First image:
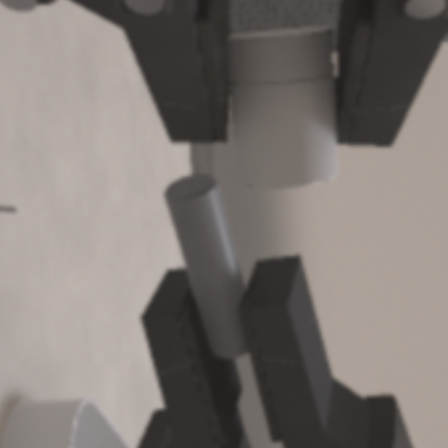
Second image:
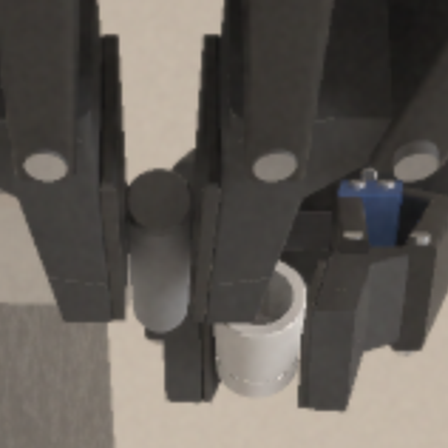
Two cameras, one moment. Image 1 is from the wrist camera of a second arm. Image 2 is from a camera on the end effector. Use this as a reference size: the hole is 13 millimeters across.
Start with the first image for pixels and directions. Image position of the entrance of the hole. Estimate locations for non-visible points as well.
[288, 177]
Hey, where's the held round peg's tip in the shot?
[189, 184]
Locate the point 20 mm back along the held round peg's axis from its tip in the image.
[215, 274]
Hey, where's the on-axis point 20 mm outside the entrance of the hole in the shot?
[295, 281]
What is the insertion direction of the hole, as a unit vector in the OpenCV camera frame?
[-0.08, -0.90, -0.42]
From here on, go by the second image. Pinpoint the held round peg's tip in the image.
[160, 307]
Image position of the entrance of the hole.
[259, 296]
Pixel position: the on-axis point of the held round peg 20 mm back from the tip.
[159, 258]
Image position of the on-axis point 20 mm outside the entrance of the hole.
[262, 224]
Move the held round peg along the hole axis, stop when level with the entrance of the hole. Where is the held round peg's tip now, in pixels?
[160, 310]
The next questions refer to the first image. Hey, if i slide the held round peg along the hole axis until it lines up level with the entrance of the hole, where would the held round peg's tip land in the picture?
[188, 178]
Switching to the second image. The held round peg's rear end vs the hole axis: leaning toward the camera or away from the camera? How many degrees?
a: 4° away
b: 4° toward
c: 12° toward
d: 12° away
c
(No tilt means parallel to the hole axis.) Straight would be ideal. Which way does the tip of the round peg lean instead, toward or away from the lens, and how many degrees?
Away from the lens, 12°
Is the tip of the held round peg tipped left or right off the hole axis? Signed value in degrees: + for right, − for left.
-4
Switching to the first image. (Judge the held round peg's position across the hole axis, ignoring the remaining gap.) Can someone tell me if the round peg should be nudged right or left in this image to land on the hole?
It should be nudged right.
